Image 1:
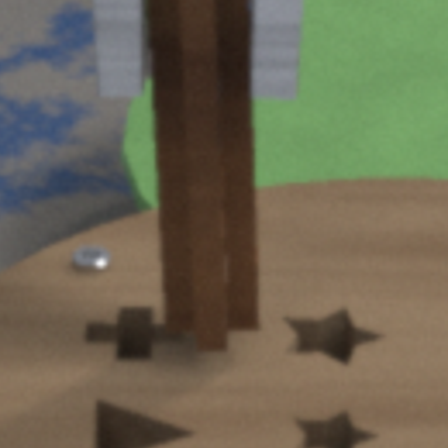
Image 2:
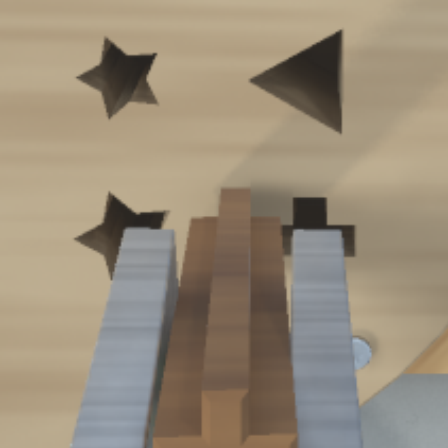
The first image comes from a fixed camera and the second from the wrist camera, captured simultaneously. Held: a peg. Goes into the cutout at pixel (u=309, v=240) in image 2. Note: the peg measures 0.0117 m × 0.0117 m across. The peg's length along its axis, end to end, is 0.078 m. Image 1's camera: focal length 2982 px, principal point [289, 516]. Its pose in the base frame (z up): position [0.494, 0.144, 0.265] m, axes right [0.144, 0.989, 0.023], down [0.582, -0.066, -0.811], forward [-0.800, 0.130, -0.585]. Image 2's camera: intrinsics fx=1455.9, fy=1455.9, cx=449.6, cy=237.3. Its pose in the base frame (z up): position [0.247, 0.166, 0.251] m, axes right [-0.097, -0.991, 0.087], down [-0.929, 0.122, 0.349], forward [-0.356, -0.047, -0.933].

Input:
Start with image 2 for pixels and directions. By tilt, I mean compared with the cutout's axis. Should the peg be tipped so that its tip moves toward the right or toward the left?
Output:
Its tip should move toward the right.
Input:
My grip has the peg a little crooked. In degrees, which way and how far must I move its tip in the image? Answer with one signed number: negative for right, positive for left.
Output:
-2°
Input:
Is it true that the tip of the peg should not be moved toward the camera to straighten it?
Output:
No
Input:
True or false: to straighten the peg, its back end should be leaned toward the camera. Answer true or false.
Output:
false
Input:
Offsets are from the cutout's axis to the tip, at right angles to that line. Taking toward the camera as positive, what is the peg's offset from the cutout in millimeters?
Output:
2 mm
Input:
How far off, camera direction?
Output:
2 mm too close to the camera.
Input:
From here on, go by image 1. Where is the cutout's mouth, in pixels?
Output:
[134, 333]
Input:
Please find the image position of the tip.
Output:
[212, 325]
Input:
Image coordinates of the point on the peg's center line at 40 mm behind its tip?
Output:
[200, 53]
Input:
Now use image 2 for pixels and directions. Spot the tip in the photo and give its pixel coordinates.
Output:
[236, 229]
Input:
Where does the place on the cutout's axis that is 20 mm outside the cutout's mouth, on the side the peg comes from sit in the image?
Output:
[309, 297]
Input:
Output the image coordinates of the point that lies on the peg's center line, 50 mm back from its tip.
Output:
[230, 349]
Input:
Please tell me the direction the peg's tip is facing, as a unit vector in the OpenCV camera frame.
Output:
[-0.13, -0.24, 0.96]
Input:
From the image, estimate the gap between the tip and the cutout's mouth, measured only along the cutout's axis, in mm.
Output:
3 mm
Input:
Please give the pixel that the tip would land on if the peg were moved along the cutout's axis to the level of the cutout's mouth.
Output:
[237, 222]
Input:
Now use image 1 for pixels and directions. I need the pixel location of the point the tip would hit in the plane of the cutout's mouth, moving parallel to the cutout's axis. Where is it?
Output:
[212, 345]
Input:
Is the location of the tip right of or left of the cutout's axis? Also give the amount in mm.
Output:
Right, 10 mm
